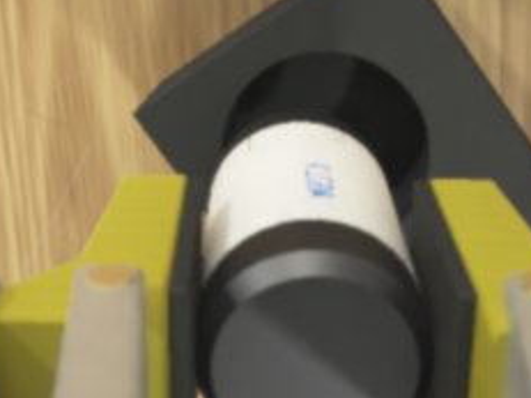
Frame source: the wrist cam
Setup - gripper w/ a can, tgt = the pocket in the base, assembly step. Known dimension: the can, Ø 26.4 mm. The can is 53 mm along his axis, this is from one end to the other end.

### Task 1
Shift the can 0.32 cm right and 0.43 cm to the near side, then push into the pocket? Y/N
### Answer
No. Tilt the can's tail end 6° left and 3° to the near side, pivoting on its leading end. Then make that move, and guide it straight in.
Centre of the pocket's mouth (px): (324, 153)
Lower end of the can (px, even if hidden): (297, 188)
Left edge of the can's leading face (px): (226, 177)
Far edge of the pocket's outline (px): (306, 250)
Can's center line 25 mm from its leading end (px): (304, 257)
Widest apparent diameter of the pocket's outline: 209 px
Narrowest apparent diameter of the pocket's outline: 199 px
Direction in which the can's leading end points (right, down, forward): [0.02, -0.30, 0.95]
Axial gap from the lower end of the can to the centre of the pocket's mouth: 0.67 cm
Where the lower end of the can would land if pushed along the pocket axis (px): (300, 175)
